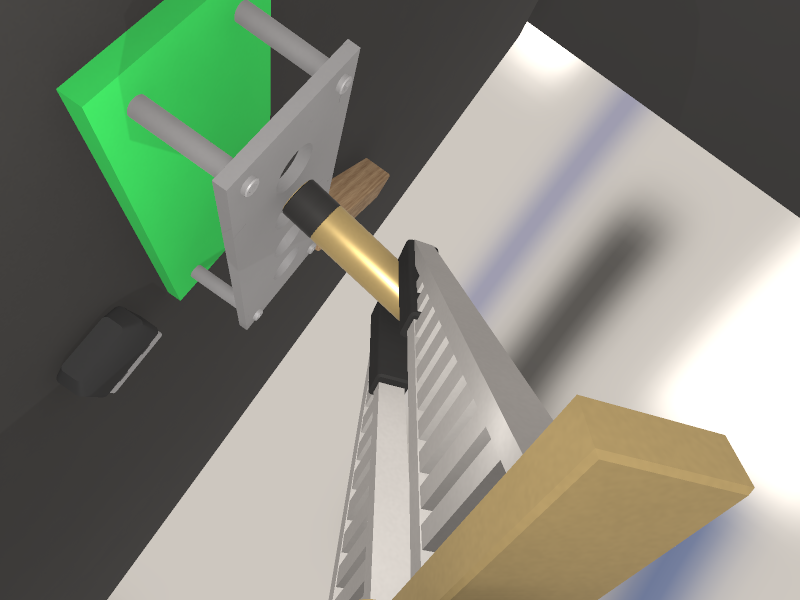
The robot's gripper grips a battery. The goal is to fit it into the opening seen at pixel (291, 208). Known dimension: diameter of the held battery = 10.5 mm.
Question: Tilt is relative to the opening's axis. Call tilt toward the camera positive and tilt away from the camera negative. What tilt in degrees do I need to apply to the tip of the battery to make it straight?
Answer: -5.2°

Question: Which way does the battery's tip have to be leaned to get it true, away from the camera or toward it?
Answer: Away

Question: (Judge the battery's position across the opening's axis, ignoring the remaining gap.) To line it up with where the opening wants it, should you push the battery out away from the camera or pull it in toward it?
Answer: Push out

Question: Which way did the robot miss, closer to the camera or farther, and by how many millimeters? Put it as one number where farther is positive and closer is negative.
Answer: -14.8 mm

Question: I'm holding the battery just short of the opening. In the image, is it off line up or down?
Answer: up

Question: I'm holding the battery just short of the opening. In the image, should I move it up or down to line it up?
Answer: down

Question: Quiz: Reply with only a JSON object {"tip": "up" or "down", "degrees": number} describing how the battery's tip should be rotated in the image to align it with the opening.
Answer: {"tip": "down", "degrees": 7.8}

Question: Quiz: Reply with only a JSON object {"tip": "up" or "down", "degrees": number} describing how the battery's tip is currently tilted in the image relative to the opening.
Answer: {"tip": "up", "degrees": 7.8}

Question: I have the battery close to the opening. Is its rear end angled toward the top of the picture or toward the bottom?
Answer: Bottom
